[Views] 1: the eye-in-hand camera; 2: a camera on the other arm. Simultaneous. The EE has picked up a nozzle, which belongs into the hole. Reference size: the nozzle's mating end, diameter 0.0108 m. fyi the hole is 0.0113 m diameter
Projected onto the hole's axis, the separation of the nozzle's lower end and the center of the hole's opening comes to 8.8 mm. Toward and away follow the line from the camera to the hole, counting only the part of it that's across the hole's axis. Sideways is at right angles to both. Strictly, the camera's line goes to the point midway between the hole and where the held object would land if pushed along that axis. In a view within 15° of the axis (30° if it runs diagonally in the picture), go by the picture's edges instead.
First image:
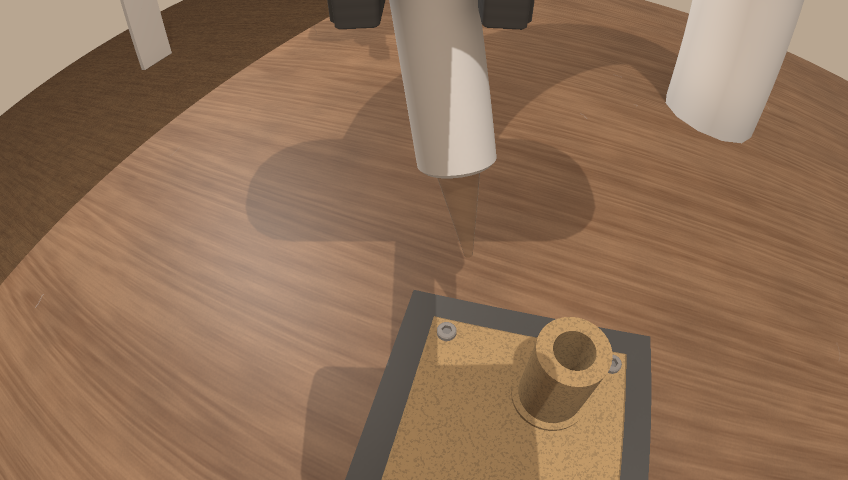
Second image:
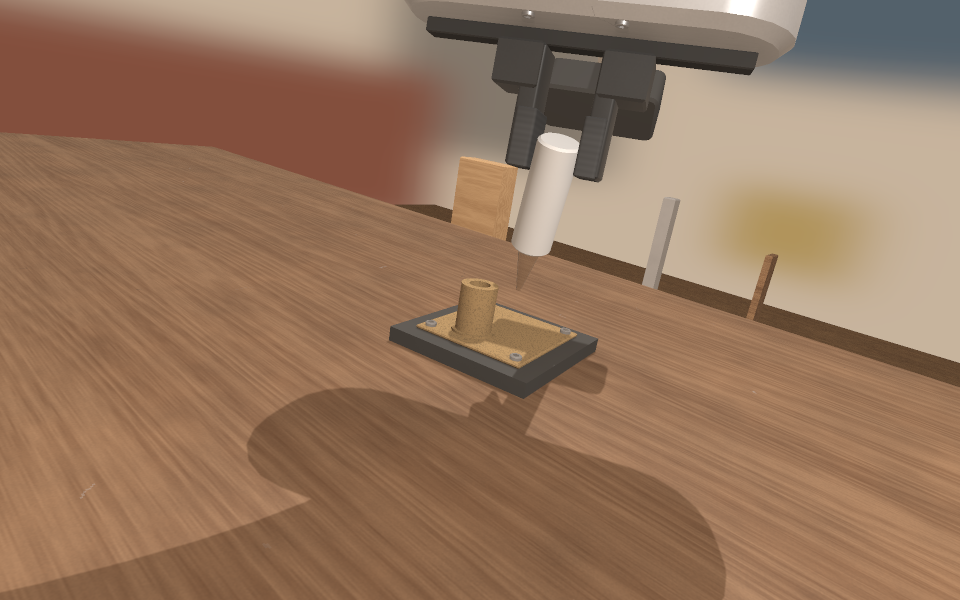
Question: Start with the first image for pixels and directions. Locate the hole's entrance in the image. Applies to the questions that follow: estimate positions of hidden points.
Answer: (575, 350)

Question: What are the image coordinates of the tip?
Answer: (468, 255)

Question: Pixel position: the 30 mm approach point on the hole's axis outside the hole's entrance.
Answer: (614, 273)

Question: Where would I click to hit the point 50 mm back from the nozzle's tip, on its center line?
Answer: (441, 51)

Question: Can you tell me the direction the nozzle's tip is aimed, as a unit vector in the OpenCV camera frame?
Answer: [0.15, 0.86, 0.50]

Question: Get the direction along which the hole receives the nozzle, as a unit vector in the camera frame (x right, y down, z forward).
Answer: [0.00, 0.67, 0.74]

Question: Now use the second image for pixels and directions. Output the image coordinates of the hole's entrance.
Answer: (480, 284)

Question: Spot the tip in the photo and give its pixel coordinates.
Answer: (518, 289)

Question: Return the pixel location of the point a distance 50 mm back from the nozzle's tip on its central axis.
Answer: (545, 195)

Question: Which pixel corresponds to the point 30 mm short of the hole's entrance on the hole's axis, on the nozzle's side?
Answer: (489, 228)

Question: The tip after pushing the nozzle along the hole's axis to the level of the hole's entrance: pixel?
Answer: (515, 306)

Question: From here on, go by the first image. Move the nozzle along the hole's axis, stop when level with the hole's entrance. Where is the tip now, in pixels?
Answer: (466, 276)

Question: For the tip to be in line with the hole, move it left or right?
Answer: Right

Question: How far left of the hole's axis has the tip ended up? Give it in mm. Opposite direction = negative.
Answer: 32.2

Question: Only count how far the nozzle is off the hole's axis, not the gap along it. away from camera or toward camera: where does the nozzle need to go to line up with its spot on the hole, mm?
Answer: toward camera, 12.8 mm

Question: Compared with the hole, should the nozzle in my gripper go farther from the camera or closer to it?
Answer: It should go closer to the camera.

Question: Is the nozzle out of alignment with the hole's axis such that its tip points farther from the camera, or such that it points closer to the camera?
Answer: Closer

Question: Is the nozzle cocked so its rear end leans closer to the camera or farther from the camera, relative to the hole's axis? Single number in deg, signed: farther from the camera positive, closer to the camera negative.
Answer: 13.6

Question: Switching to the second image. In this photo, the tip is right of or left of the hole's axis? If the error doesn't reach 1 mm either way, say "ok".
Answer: Right
